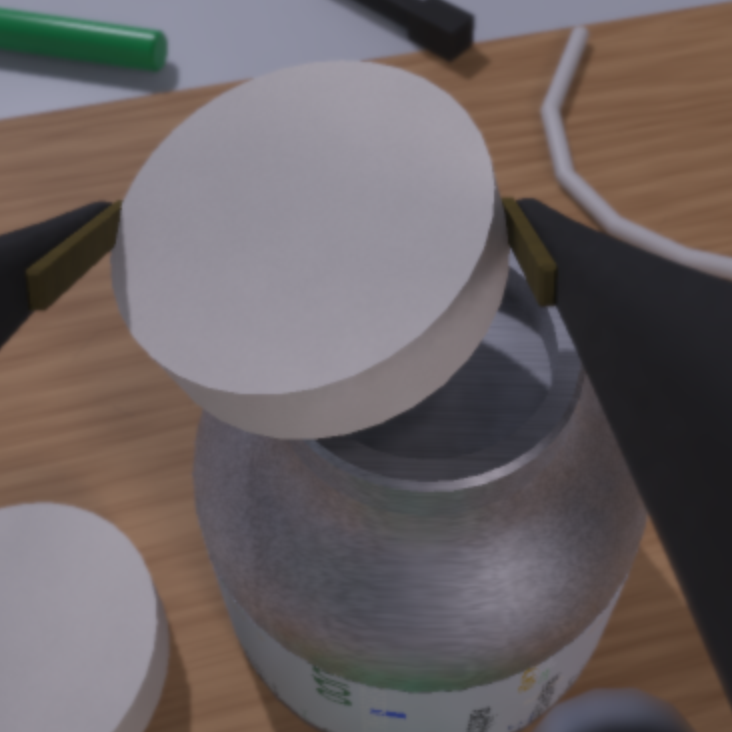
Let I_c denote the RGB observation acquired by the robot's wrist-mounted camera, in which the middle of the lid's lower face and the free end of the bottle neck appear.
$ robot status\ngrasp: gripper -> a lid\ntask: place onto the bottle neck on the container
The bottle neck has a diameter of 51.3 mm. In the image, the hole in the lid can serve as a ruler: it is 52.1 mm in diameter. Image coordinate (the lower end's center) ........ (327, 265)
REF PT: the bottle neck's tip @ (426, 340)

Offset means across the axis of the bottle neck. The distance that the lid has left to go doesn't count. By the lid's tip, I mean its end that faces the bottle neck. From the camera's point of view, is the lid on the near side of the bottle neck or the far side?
The far side.
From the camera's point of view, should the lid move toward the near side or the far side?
Toward the near side.
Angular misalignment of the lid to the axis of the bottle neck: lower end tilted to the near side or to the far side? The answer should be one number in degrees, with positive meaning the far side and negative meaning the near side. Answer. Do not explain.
6
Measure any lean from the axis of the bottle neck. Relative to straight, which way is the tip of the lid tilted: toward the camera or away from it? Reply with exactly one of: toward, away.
away
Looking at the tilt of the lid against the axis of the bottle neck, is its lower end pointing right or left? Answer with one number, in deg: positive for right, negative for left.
14
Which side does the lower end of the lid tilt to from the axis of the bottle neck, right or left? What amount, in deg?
14° right
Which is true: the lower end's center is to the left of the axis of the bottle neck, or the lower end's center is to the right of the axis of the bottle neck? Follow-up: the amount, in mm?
15 mm left
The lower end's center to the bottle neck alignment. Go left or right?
right
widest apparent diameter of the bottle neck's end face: 308 px
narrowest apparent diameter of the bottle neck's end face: 256 px
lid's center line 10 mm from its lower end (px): (307, 230)
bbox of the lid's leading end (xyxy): [155, 122, 509, 439]
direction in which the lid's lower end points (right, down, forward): [0.22, 0.56, 0.80]
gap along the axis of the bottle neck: 13 mm
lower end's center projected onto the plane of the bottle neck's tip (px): (331, 315)
